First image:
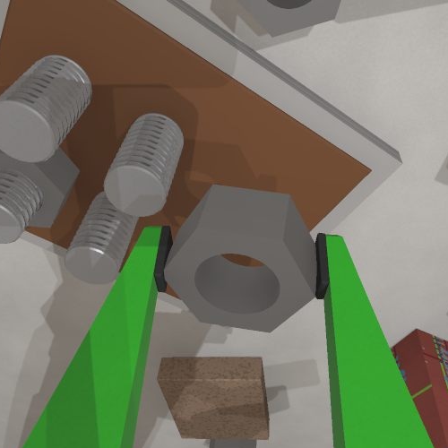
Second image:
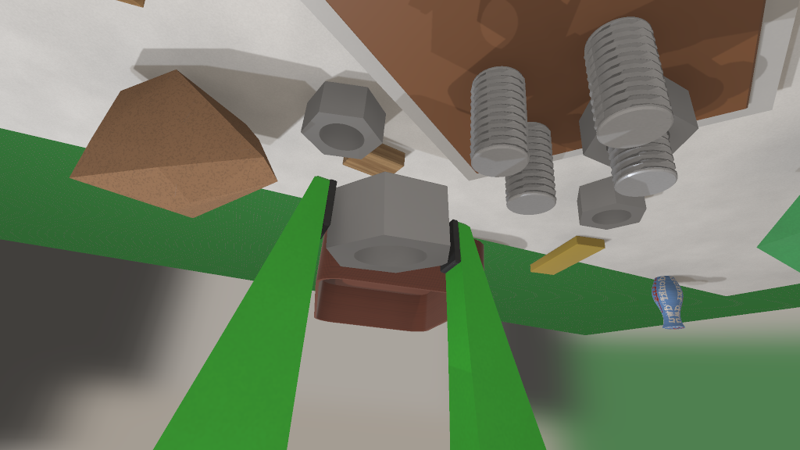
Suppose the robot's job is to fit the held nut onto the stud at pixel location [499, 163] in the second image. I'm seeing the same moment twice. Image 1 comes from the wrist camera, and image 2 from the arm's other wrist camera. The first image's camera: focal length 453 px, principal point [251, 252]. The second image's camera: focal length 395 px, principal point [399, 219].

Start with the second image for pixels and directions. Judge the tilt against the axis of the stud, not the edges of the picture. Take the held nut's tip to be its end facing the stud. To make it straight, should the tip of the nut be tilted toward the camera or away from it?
The tip should be tilted 3° away from the camera.
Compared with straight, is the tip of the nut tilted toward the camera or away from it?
The tip is tilted 3° toward the camera.
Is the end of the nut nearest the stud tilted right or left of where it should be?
left
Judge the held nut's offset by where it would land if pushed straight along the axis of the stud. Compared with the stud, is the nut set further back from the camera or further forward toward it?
Further forward
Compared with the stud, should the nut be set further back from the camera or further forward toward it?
Further back
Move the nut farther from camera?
Yes
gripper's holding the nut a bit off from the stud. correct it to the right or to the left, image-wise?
to the right
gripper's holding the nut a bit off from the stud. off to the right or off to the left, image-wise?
to the left
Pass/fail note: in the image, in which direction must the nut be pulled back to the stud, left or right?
Right
